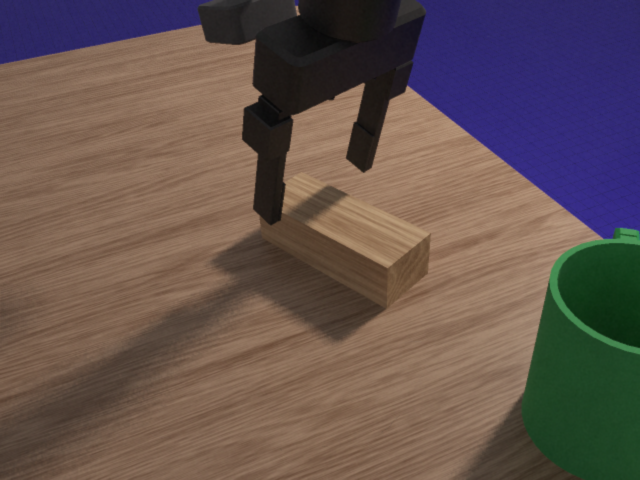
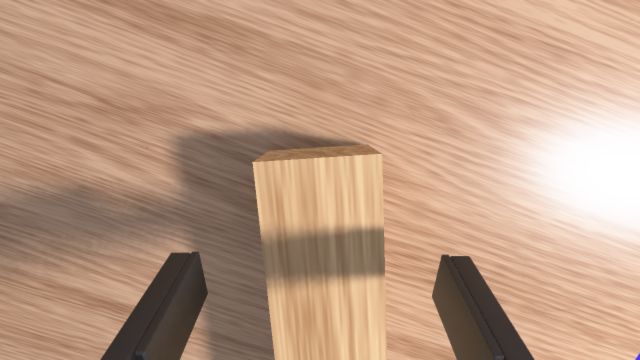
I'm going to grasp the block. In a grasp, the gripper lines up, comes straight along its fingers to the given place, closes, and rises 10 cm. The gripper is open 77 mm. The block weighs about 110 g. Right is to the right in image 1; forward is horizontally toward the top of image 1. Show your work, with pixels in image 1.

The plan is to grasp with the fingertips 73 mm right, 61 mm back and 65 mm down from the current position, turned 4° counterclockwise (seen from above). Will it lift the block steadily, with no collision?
Open fingertips: [391, 348] and [458, 286]
Their height above the table: -16 mm
Way in: a finger hits the table at [406, 343].
Answer: No
